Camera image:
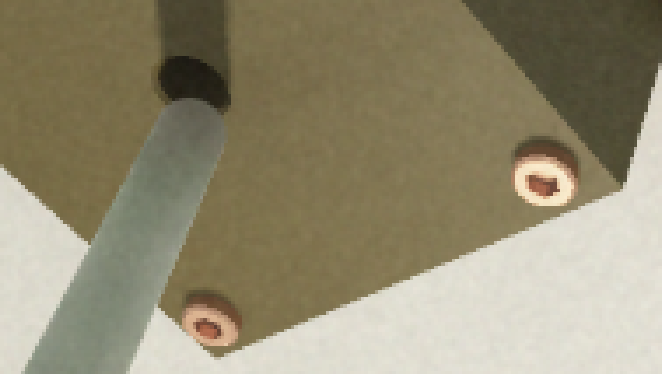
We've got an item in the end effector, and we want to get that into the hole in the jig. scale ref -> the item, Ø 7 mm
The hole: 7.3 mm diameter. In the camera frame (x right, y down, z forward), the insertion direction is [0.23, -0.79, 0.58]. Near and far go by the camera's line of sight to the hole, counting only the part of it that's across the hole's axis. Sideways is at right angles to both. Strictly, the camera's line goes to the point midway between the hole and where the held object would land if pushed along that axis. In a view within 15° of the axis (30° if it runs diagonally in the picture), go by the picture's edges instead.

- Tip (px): (191, 132)
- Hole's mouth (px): (190, 88)
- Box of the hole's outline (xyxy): [156, 59, 225, 116]
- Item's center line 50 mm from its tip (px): (92, 340)
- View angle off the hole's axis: 47°
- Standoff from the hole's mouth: 3.5 mm
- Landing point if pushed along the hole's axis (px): (203, 109)
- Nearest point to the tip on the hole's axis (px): (179, 112)

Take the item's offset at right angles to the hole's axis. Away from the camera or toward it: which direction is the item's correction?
Toward the camera.

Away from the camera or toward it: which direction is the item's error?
Away from the camera.

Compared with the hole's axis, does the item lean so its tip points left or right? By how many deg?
0°

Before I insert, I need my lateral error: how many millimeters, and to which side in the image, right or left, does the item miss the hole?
2.0 mm, right

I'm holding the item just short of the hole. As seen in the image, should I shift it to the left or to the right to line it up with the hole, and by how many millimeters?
To the left, 2.0 mm

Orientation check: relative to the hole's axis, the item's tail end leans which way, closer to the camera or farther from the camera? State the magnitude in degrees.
Closer, 27°
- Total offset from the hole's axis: 2.6 mm
